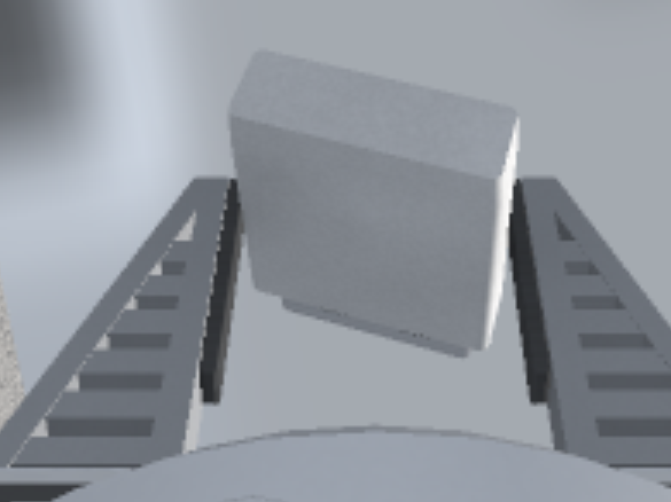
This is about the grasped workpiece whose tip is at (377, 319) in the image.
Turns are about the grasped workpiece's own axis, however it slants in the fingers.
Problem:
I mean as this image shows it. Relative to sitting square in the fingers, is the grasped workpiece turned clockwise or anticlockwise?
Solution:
Clockwise
